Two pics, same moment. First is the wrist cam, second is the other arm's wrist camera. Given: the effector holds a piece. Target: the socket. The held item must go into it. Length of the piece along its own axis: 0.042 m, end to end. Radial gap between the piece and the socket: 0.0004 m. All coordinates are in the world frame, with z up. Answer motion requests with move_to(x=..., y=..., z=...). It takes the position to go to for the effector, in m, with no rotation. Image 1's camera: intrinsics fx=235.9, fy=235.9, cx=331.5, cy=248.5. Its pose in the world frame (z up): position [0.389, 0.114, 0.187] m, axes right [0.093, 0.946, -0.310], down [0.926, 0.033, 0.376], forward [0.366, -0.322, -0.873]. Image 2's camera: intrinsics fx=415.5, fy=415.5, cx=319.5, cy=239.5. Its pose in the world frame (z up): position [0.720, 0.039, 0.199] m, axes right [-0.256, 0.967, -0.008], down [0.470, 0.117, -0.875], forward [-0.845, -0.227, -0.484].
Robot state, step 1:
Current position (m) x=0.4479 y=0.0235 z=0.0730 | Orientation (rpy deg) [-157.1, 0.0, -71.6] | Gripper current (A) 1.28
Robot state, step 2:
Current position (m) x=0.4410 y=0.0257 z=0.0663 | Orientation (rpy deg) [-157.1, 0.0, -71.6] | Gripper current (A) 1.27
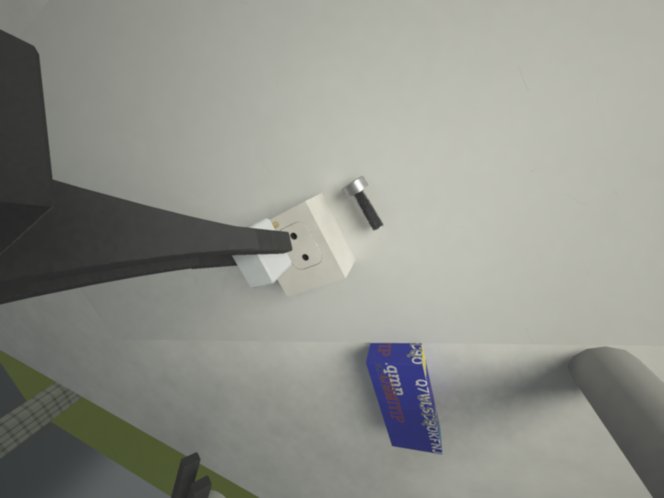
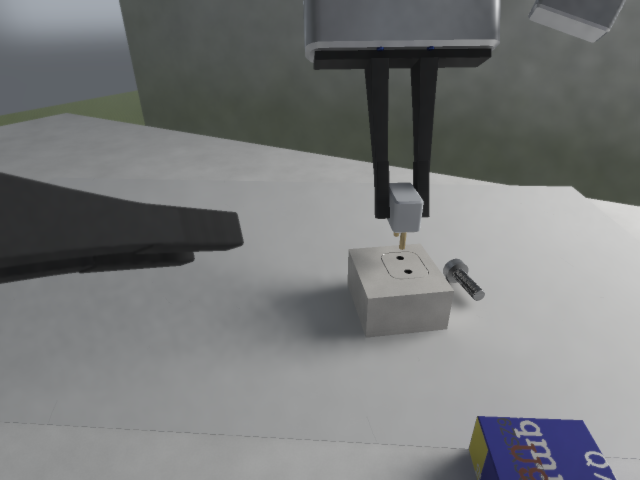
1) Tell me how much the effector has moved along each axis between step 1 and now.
x=-0.0069 y=0.0022 z=-0.0067

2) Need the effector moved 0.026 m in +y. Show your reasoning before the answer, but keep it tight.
Now at x=0.4410 y=0.0257 z=0.0663
Move by x=0.0000 y=0.0260 z=0.0000
x: 0.4410 + 0.0000 = 0.4410
y: 0.0257 + 0.0260 = 0.0517
z: 0.0663 + 0.0000 = 0.0663
Final answer: move_to(x=0.4410, y=0.0517, z=0.0663)
